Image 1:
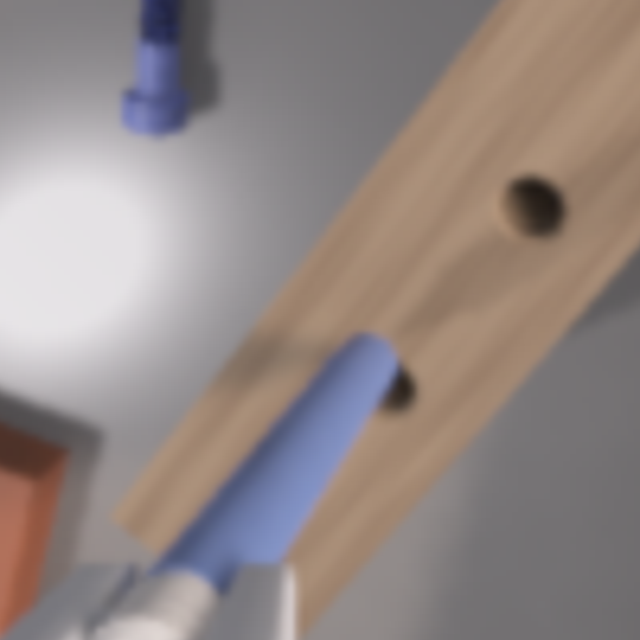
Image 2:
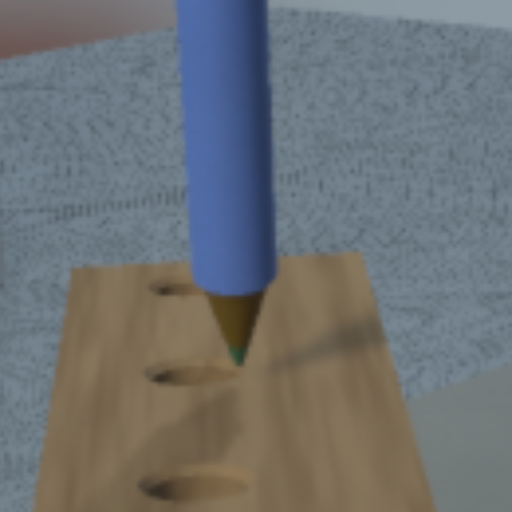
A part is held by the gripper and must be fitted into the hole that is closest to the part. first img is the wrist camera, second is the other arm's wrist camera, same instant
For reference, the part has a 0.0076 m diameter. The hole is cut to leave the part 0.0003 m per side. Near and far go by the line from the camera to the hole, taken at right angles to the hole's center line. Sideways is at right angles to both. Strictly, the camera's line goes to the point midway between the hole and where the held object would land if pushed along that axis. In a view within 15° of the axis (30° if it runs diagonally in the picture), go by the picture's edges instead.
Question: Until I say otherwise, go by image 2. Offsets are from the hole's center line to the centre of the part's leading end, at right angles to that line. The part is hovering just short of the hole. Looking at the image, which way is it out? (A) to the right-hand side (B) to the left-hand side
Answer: A

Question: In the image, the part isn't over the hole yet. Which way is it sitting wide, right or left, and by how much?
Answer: Right, 4.1 mm

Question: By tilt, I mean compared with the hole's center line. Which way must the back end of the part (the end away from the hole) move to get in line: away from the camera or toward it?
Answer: Away from the camera

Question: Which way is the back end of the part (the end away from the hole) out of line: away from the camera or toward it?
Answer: Toward it

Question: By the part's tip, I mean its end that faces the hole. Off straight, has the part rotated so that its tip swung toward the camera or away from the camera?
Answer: Away from the camera

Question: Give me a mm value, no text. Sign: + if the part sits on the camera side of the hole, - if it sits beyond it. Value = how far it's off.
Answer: 4.9
